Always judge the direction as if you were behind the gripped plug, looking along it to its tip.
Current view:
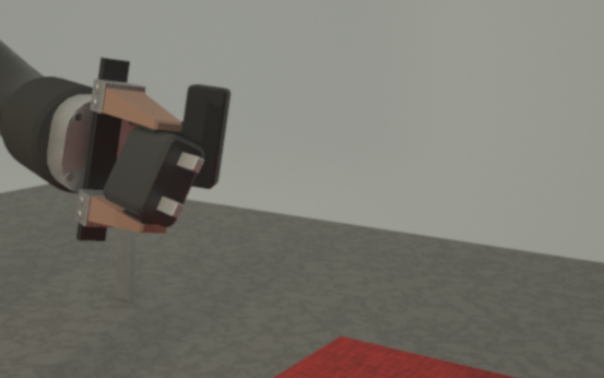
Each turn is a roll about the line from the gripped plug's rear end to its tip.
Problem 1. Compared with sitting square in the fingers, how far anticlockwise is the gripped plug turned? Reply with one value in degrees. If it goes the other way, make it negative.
+19
